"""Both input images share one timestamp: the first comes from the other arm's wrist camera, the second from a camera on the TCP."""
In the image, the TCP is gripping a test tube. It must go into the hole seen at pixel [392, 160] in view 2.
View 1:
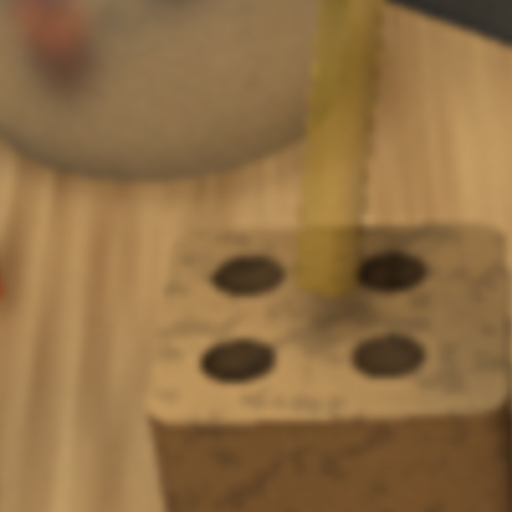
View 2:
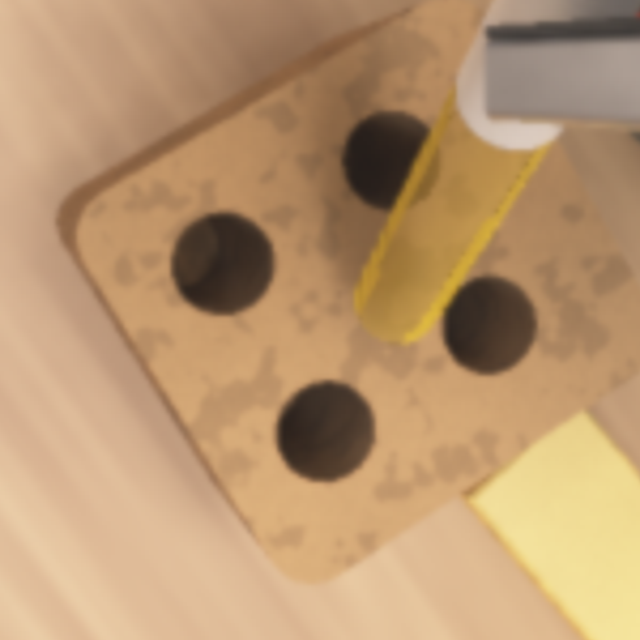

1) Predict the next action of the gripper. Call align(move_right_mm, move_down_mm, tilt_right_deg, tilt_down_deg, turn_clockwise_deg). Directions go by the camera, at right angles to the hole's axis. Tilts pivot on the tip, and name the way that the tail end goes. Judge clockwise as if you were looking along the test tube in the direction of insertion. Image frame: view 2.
align(0.9, -13.5, 2, 21, 0)
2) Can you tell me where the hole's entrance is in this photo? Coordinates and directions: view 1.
(391, 272)
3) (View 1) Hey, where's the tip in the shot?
(325, 288)
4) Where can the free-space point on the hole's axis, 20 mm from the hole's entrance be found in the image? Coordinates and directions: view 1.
(380, 146)
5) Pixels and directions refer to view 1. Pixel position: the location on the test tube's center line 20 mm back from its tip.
(339, 138)
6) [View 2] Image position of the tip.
(395, 304)
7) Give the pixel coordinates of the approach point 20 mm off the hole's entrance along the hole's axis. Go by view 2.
(442, 159)
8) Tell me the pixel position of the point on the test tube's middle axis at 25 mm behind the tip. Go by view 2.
(447, 213)
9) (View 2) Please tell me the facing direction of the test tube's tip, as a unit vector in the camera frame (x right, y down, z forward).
[-0.25, 0.36, 0.90]
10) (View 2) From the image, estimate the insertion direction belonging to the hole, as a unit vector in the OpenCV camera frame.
[-0.30, 0.00, 0.95]
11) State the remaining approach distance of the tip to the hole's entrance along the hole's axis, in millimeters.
5.6 mm
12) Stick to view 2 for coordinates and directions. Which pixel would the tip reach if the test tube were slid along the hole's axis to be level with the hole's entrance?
(382, 300)
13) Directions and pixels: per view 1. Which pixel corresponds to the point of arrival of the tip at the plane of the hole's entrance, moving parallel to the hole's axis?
(329, 322)
